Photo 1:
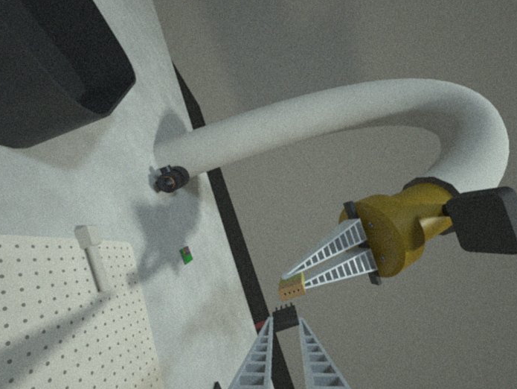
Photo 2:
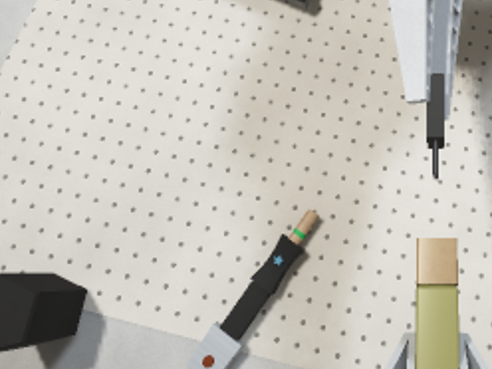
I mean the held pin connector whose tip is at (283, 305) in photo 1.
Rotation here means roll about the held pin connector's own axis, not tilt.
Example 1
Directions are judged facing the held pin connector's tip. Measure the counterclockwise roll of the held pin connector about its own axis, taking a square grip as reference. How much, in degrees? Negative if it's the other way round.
-17
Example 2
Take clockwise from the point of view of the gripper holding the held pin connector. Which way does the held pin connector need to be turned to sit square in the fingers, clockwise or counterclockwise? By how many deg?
Clockwise, 17°
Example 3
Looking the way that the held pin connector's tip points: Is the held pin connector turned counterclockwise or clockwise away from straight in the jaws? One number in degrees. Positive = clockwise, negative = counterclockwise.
-17
